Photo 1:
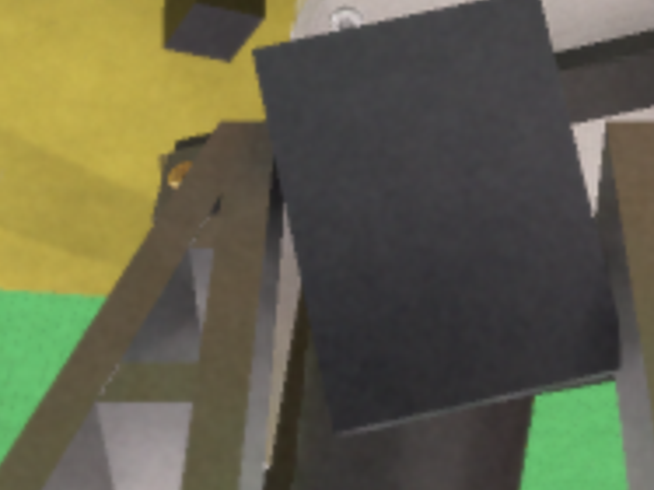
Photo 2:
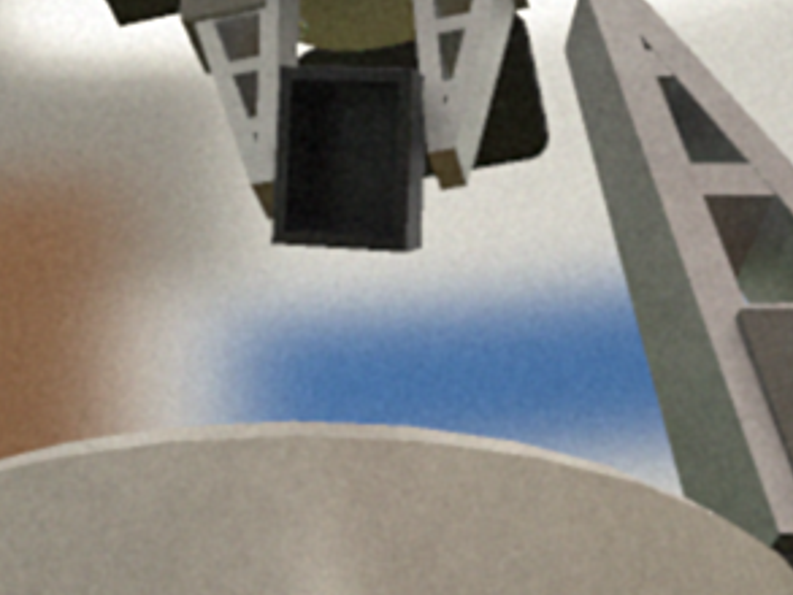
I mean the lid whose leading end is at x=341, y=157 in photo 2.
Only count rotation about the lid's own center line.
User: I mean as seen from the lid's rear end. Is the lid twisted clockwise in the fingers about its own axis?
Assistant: no
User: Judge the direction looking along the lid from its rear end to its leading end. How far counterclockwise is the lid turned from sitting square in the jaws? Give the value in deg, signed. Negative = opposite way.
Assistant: 13
